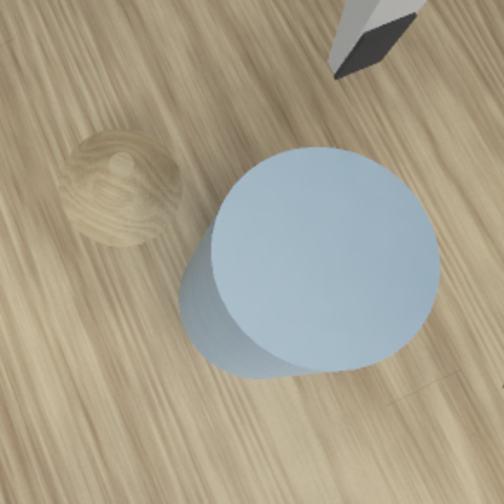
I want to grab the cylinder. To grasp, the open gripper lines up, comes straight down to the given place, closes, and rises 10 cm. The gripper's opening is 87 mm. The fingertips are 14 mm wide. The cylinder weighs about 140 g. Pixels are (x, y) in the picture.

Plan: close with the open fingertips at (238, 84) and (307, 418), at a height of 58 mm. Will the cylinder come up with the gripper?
Yes
